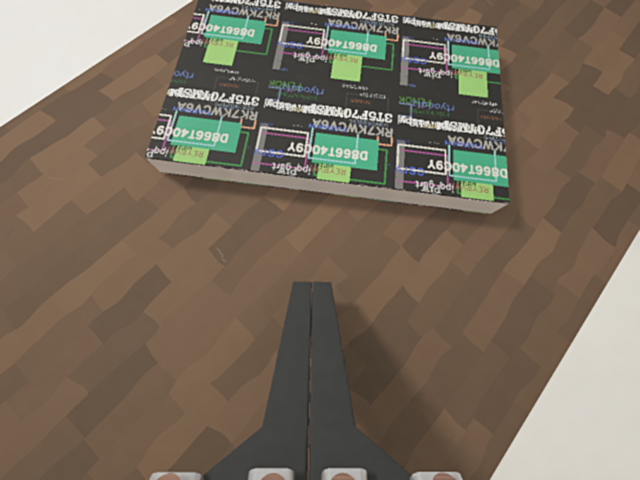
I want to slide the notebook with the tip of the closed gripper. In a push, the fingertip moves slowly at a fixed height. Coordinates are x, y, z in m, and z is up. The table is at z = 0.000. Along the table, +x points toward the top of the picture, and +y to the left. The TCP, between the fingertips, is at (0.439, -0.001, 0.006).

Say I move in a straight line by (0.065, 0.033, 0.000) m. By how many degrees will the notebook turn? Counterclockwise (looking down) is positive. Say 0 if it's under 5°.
-16

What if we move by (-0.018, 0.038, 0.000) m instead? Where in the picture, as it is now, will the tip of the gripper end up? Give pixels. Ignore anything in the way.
(196, 353)
